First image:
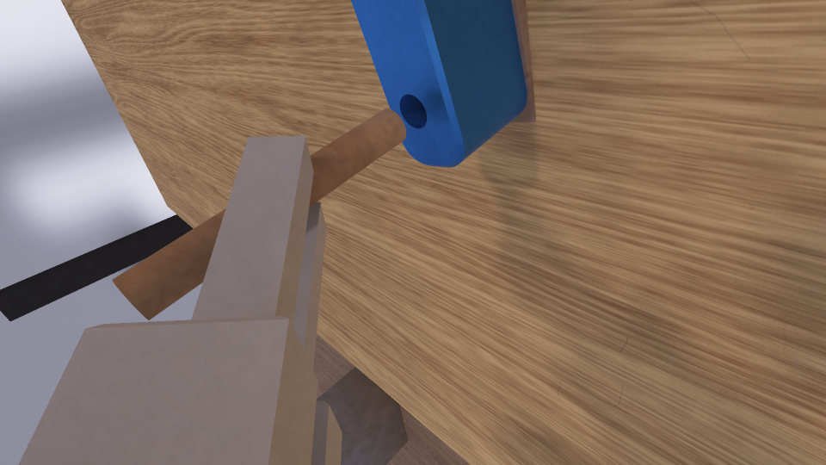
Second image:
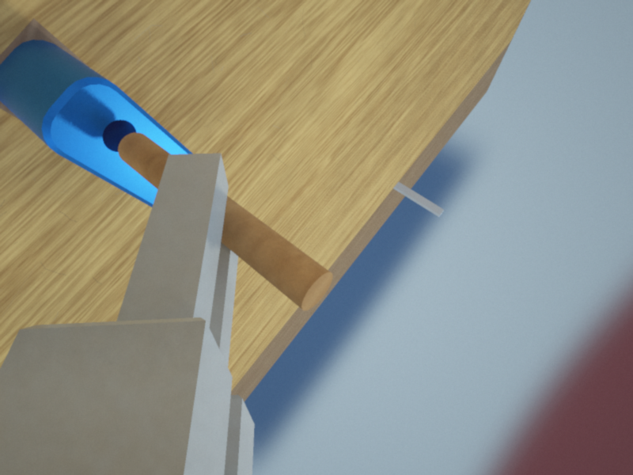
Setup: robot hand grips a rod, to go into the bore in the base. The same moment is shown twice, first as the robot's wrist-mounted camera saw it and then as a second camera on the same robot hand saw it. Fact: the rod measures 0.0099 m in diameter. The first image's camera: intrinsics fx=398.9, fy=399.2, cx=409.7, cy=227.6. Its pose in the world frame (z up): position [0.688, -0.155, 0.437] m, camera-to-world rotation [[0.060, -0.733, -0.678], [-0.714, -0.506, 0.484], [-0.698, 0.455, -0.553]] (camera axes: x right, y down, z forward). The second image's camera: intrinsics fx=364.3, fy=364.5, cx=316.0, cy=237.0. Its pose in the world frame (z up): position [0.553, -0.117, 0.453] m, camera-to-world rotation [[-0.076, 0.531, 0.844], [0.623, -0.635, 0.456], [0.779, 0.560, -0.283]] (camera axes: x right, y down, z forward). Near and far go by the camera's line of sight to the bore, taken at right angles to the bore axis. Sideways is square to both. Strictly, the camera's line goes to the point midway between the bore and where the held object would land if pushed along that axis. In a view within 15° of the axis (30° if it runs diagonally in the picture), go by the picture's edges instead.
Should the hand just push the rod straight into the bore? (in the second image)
Yes. It's lined up and straight, so slide it straight in.
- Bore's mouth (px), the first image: (413, 111)
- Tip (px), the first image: (392, 125)
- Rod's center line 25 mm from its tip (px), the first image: (323, 172)
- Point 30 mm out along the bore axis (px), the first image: (334, 163)
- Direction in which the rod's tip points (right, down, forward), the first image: [0.66, -0.58, 0.49]
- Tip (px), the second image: (135, 148)
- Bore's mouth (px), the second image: (120, 136)
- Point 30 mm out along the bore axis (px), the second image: (178, 181)
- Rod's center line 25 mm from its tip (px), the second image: (185, 188)
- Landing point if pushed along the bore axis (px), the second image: (119, 136)
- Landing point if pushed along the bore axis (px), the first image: (413, 112)
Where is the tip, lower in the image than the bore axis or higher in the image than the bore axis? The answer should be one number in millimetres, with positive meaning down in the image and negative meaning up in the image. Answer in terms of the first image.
0.1
